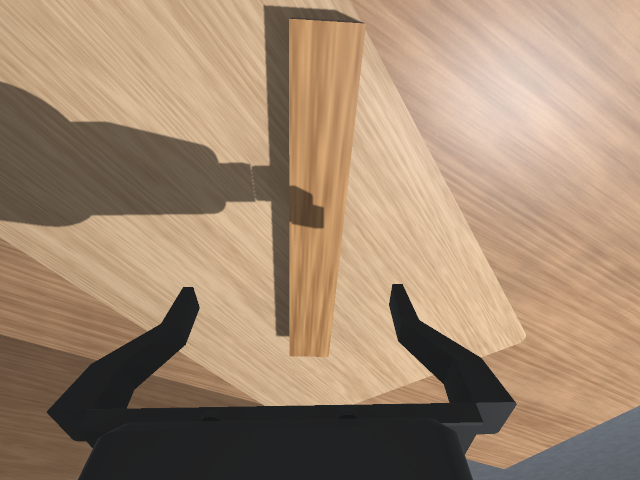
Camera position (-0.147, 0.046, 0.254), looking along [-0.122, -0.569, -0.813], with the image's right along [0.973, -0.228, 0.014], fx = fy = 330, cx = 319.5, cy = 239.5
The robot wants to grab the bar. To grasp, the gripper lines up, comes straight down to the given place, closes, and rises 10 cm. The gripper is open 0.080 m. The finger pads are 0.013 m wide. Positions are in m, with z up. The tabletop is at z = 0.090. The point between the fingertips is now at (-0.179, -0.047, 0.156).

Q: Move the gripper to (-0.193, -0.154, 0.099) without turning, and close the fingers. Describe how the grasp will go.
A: It's held firmly, and lifts cleanly.
